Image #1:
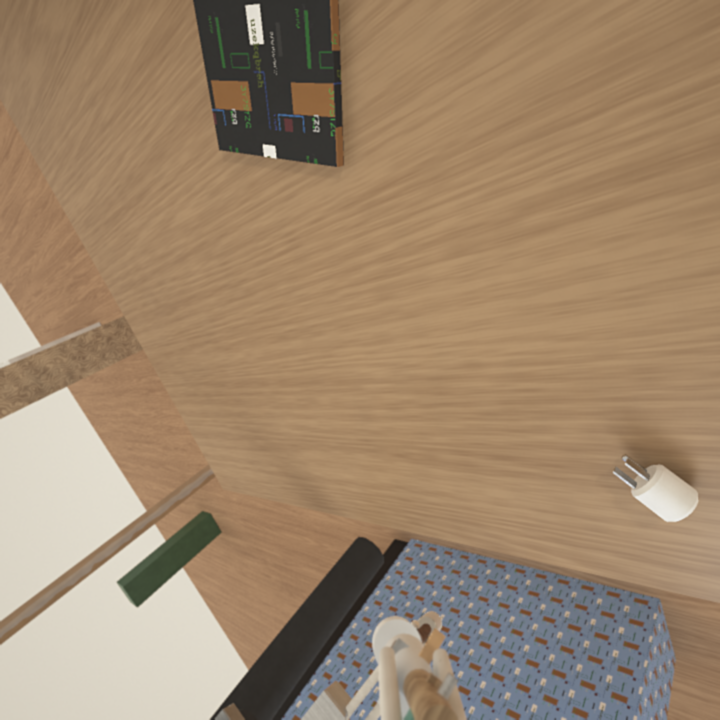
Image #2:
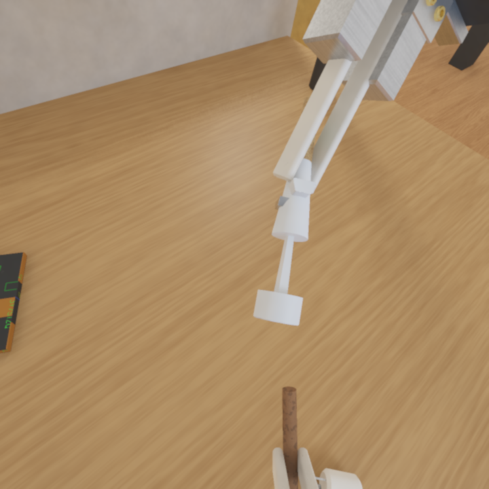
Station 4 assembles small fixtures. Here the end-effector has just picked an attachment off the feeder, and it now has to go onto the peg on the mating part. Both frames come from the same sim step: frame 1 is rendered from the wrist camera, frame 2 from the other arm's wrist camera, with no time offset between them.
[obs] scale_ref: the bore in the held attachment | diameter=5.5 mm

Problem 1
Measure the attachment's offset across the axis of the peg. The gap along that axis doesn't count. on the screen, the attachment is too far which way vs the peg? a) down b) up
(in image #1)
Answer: b
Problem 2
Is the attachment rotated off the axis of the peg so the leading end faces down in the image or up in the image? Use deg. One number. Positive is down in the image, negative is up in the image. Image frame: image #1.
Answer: -3
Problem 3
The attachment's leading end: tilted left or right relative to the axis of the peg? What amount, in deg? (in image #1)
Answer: left, 12°
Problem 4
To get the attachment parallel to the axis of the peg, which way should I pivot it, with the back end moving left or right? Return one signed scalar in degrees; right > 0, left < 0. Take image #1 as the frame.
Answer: -12
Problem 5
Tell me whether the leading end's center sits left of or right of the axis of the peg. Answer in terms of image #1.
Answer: left
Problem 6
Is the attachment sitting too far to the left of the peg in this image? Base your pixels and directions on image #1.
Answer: Yes
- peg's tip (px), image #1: (416, 640)
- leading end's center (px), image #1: (395, 642)
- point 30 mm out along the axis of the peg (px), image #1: (409, 649)
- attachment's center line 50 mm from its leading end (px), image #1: (412, 675)
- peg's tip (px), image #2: (289, 389)
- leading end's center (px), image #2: (275, 320)
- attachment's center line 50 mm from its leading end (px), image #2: (296, 193)
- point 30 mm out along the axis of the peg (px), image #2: (287, 307)
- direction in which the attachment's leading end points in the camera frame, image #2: [-0.18, 0.97, -0.18]
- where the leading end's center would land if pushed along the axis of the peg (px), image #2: (276, 392)
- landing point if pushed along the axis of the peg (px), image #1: (403, 635)
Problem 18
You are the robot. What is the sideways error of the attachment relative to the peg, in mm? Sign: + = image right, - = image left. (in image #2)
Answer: -5 mm
